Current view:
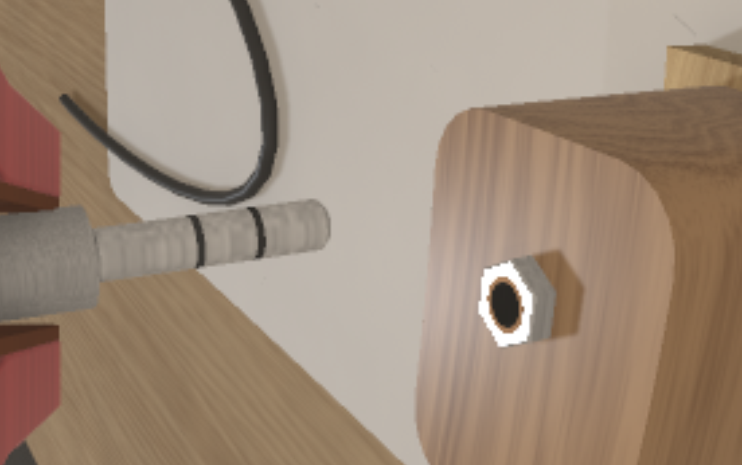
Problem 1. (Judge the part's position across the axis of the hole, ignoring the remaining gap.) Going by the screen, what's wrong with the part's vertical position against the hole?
It's high
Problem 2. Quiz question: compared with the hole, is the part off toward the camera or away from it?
Toward it
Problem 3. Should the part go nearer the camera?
No
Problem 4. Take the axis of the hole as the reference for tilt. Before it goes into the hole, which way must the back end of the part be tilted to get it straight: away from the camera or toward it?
The back end must be tilted 7° toward the camera.
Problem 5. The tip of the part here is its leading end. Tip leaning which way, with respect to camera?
Toward the camera.
